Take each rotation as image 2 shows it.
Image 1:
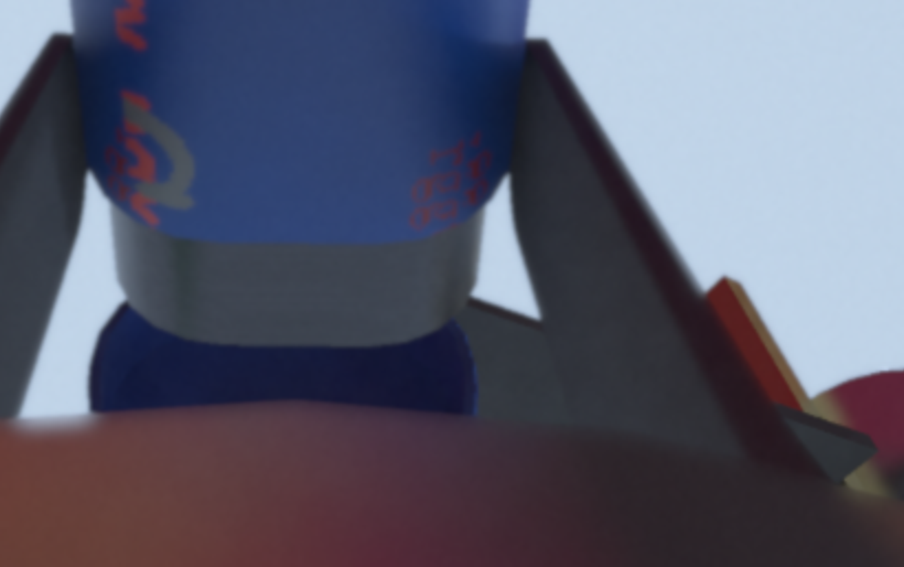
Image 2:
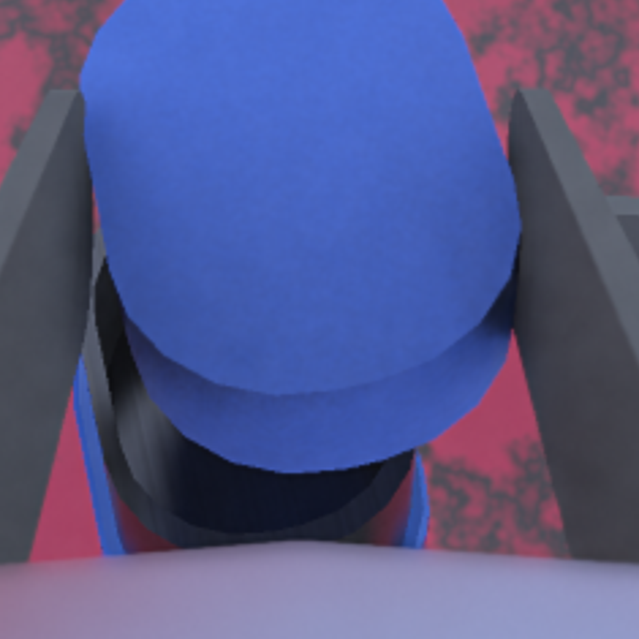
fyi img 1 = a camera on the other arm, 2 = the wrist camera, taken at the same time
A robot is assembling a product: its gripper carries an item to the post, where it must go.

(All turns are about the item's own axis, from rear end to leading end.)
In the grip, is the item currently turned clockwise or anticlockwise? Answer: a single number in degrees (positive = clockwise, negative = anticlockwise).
-12
